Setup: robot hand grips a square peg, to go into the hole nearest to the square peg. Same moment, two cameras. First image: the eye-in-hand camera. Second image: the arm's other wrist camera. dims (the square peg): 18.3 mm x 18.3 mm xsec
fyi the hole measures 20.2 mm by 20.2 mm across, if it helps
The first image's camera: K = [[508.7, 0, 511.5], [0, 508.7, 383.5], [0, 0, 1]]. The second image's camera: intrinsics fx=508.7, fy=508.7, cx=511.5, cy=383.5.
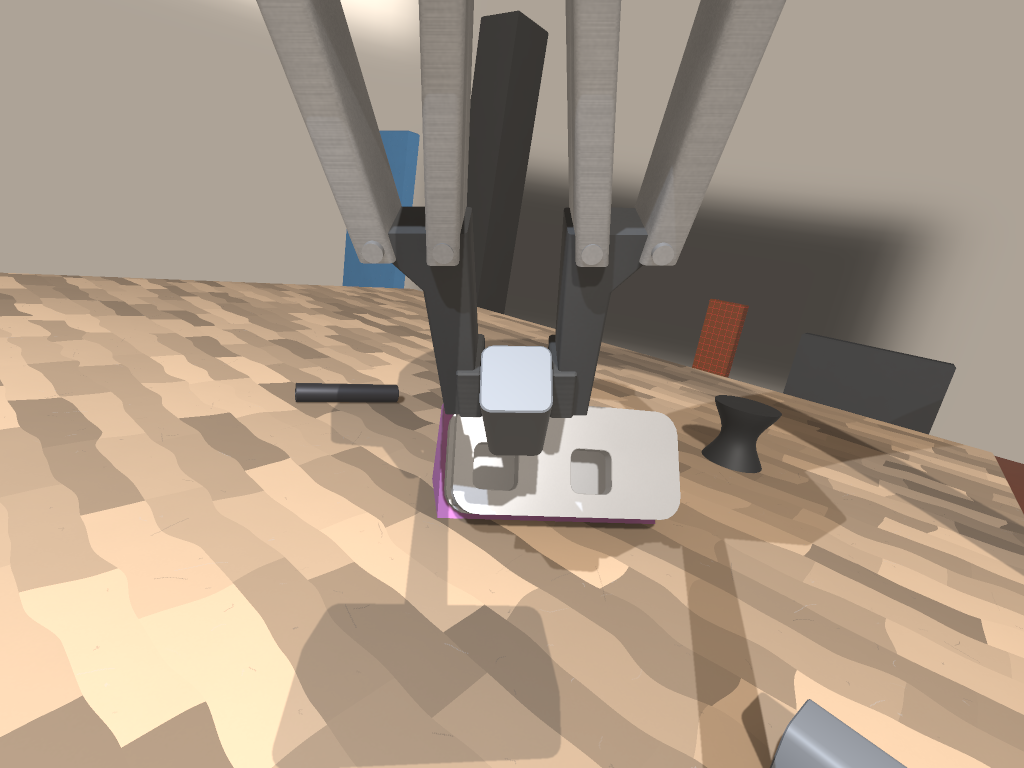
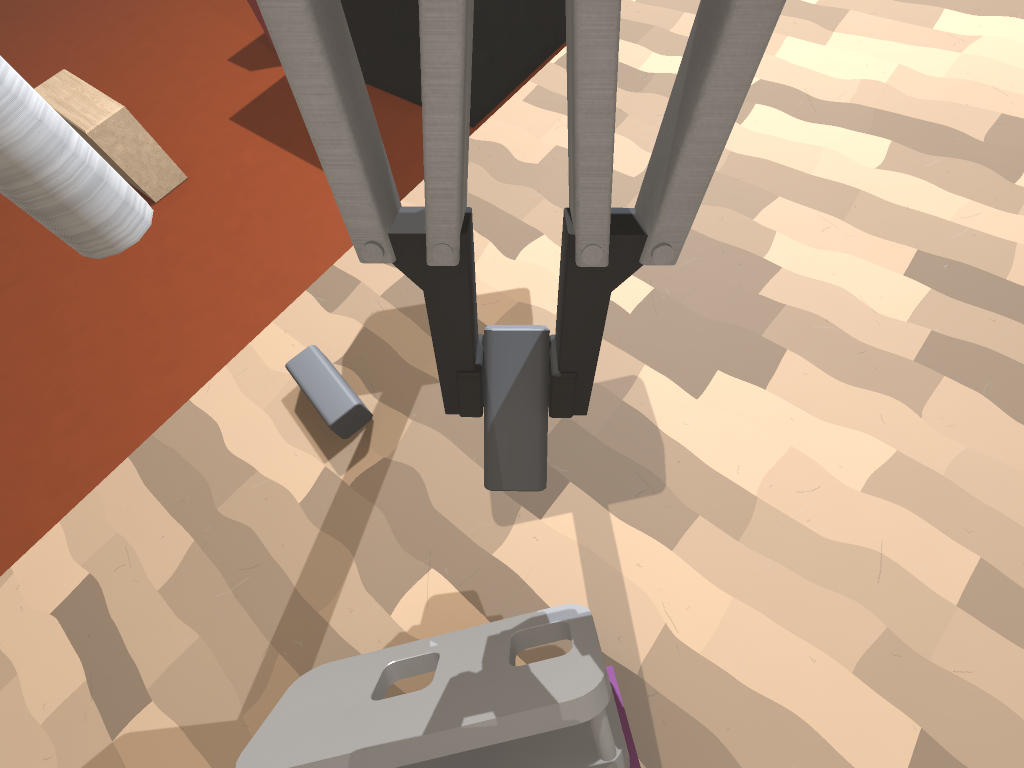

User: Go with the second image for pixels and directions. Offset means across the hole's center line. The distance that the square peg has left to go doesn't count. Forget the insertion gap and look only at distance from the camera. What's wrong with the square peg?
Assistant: Too close to the camera.

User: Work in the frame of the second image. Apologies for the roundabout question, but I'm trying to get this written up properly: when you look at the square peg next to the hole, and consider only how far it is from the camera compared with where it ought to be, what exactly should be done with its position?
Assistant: Move it farther from the camera

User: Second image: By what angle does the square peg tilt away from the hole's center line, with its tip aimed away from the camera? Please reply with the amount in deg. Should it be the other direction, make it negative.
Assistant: 9

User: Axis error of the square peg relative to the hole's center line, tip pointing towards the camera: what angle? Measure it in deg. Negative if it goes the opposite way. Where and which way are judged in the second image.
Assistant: -9

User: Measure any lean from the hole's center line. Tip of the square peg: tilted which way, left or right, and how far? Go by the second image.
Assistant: 15° to the left

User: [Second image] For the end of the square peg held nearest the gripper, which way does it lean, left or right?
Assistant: right
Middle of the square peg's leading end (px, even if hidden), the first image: [515, 429]
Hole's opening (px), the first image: [496, 466]
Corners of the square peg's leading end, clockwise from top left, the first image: [490, 404], [541, 405], [541, 454], [489, 454]
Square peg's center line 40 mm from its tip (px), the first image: [516, 386]
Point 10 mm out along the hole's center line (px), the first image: [501, 464]
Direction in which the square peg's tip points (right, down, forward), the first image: [0.00, 0.36, 0.93]
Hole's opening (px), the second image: [539, 641]
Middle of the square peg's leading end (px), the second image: [515, 480]
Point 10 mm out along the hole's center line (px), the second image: [531, 612]
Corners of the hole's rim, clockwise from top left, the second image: [510, 632], [567, 618], [572, 652], [508, 668]
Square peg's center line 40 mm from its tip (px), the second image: [516, 349]
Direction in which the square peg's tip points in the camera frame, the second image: [-0.01, 0.99, 0.17]
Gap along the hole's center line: 54.9 mm
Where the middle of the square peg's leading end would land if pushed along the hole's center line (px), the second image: [561, 650]
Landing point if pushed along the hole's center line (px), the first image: [482, 447]

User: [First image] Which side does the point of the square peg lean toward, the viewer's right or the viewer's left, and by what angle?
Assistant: The viewer's right, 15°

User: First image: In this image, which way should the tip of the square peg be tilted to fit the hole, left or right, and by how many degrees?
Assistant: Left, 15 degrees
